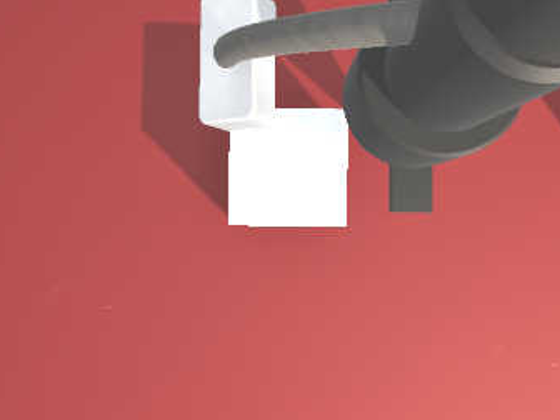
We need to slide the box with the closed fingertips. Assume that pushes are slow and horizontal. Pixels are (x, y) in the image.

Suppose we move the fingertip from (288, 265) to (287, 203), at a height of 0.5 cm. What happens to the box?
It slides along with almost no turn.
